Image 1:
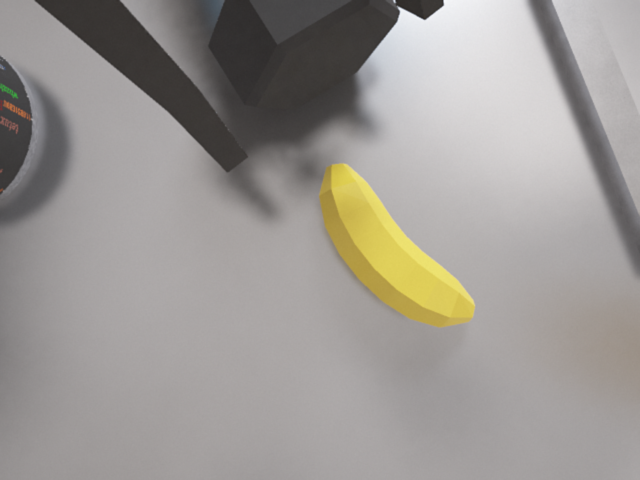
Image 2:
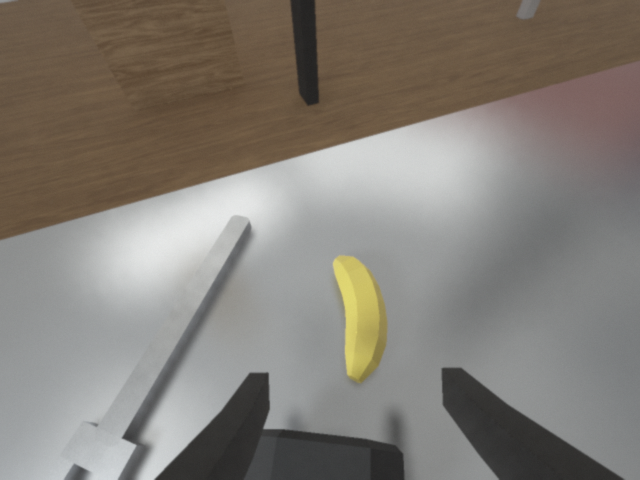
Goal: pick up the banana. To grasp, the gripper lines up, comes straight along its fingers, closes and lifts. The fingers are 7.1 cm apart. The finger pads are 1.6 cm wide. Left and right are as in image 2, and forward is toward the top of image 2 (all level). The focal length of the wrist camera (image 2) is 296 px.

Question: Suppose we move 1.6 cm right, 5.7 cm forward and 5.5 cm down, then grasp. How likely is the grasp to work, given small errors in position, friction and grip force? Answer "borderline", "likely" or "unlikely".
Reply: likely

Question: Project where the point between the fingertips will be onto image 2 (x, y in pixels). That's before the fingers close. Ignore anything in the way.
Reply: (367, 309)

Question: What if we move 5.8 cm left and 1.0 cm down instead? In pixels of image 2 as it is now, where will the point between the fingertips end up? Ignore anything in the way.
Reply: (224, 394)

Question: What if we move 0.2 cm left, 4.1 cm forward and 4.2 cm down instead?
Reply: (342, 327)

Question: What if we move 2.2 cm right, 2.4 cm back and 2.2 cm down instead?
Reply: (407, 461)

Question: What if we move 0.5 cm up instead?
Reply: (355, 387)
